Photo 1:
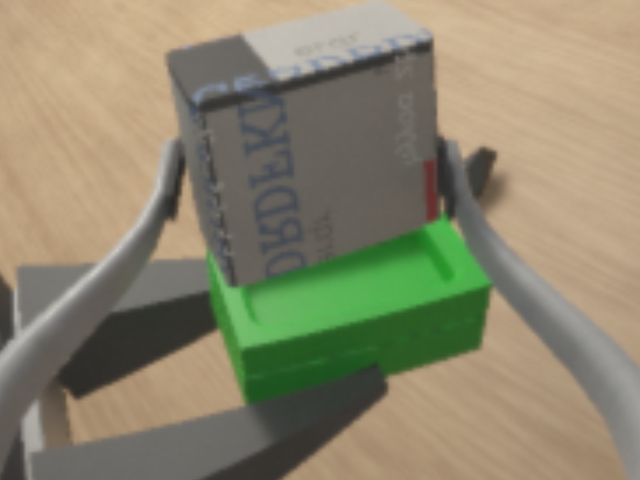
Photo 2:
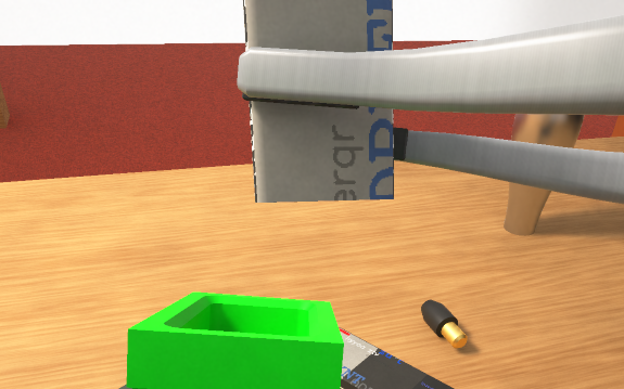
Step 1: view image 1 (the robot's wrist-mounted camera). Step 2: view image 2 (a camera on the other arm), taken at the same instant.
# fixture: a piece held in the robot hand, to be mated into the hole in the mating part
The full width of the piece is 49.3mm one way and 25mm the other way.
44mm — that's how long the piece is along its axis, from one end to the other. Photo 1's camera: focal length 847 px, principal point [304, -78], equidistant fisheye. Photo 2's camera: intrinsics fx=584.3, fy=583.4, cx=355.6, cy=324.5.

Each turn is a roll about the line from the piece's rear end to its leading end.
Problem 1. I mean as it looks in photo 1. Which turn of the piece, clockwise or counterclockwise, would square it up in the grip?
clockwise
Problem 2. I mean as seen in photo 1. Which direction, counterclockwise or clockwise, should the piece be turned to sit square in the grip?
clockwise
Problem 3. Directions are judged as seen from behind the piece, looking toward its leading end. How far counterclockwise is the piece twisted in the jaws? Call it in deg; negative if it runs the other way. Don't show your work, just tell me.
21
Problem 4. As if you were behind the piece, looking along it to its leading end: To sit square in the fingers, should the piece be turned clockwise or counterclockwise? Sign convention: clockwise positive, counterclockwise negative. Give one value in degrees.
21
